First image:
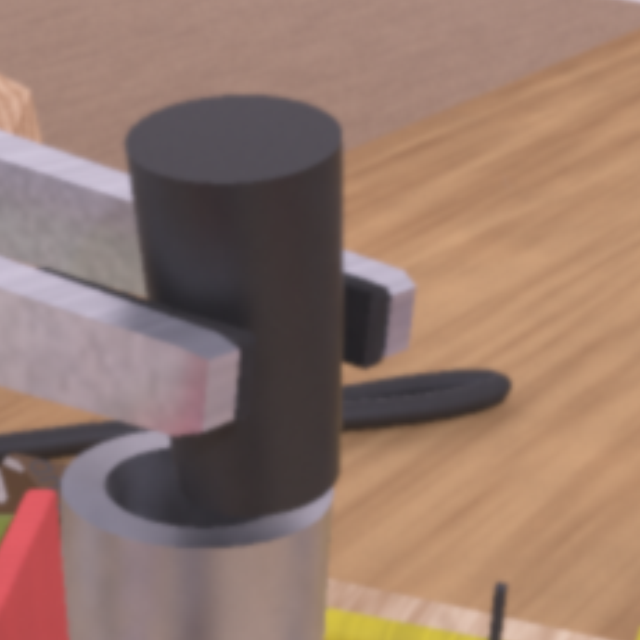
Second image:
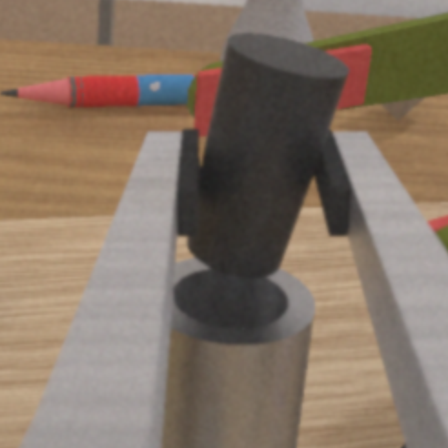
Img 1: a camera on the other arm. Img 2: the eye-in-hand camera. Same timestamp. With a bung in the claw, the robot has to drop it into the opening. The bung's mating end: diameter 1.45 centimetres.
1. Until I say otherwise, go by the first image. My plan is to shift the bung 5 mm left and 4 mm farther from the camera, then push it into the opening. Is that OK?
Not yet. Tilt the bung's tail end 6° right and 7° farther from the camera, pivoting on its tip. Then make that move, and guide it straight in.

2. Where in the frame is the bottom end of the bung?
[258, 470]

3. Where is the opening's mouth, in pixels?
[198, 485]

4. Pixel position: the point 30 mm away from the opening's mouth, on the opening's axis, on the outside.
[207, 121]

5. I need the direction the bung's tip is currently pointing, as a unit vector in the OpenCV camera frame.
[0.01, 0.81, 0.58]

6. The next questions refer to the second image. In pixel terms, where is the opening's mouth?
[230, 296]

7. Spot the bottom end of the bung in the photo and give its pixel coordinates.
[233, 251]

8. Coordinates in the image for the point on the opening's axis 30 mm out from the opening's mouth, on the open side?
[251, 73]

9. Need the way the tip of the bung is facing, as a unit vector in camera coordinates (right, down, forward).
[-0.23, 0.91, 0.35]

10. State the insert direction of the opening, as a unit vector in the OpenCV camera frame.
[-0.08, 0.93, 0.35]

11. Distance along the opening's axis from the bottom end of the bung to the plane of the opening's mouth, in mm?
3 mm

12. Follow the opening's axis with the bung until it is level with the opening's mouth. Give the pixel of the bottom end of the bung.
[231, 273]

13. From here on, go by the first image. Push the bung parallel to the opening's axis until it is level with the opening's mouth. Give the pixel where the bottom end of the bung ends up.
[256, 508]
